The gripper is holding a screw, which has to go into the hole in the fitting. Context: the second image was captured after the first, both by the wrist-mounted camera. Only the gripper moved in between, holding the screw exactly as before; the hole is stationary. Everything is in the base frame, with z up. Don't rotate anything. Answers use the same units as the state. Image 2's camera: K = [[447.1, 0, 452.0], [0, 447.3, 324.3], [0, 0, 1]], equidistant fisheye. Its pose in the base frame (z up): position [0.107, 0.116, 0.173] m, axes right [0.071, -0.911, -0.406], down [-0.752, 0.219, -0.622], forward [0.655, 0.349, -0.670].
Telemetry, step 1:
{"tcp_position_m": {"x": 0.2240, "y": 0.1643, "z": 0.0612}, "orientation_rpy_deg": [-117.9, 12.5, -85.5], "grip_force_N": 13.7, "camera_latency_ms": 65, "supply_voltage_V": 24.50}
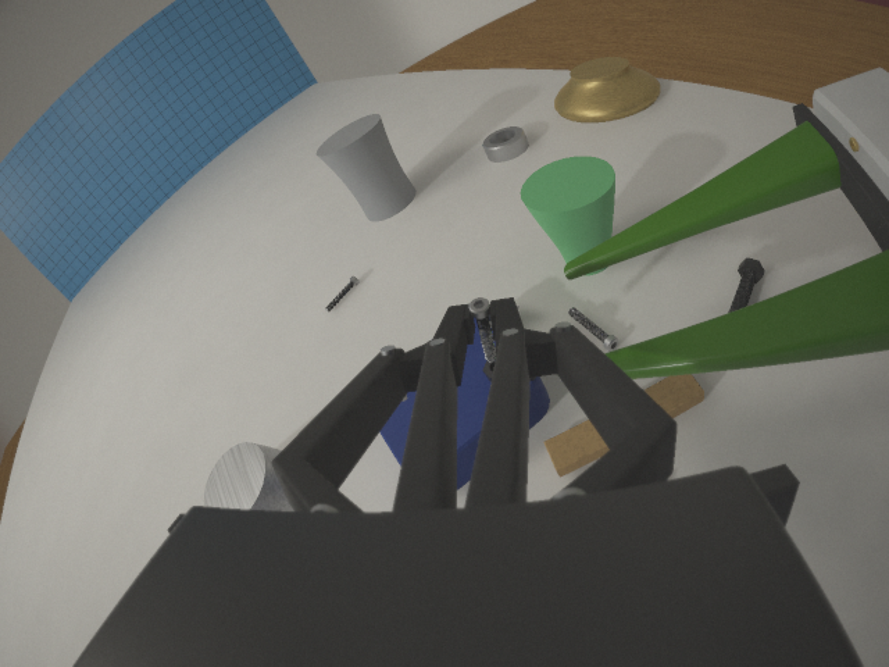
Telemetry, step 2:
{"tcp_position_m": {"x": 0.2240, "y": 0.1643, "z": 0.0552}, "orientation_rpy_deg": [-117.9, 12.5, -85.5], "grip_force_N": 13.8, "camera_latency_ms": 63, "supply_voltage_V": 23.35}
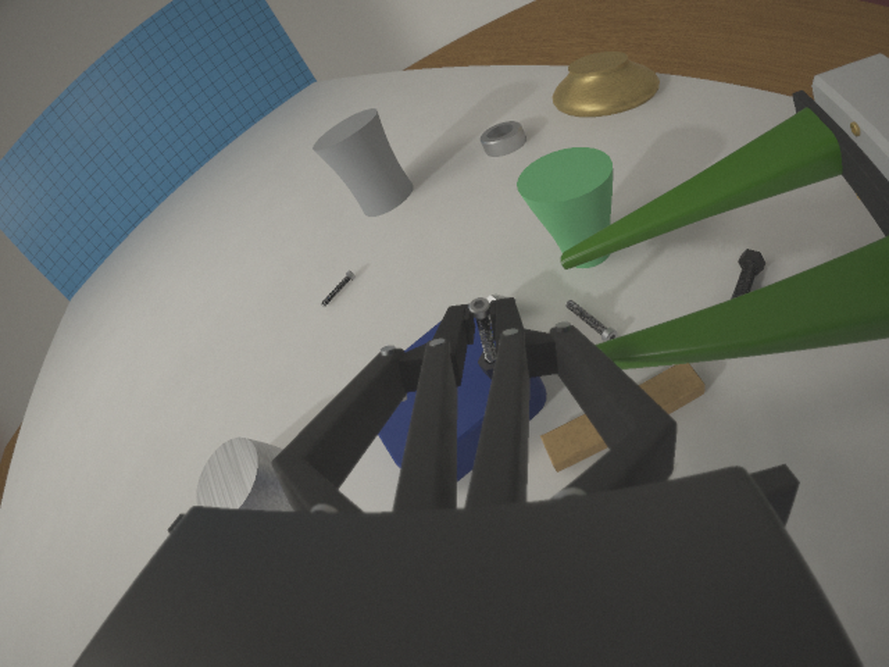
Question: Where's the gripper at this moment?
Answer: {"x": 0.2240, "y": 0.1643, "z": 0.0552}

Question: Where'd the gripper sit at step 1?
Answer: {"x": 0.2240, "y": 0.1643, "z": 0.0612}
